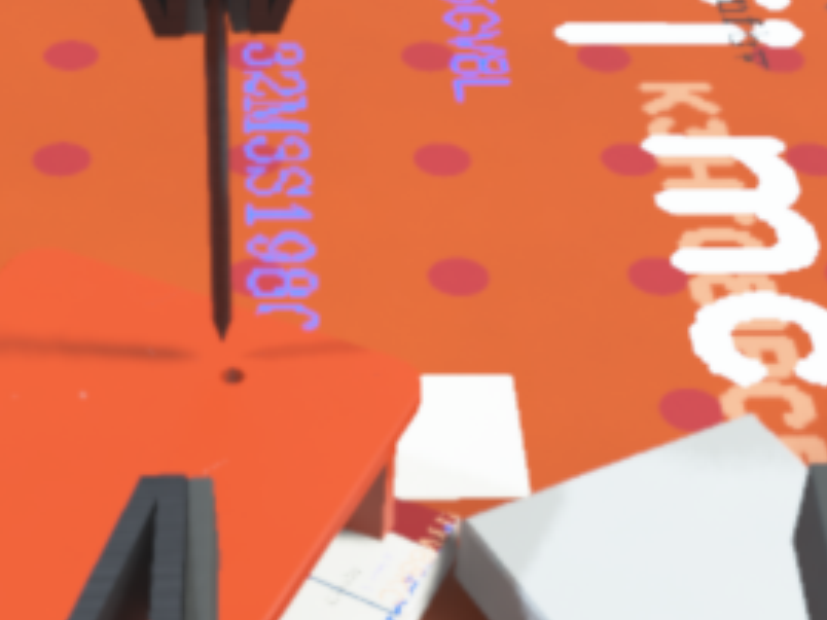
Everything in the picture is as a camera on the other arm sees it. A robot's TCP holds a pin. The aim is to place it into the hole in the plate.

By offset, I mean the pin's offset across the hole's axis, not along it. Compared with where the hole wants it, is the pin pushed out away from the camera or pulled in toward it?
Pushed out
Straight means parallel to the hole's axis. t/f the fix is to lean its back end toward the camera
false
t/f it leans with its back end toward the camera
true
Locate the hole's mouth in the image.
(232, 376)
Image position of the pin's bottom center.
(222, 341)
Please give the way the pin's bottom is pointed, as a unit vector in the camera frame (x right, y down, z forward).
[-0.03, 0.70, 0.71]
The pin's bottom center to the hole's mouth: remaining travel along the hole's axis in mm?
3 mm
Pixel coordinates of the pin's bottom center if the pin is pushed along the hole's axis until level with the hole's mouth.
(222, 358)
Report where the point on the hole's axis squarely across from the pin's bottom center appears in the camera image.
(232, 358)
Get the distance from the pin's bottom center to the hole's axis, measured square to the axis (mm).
3 mm
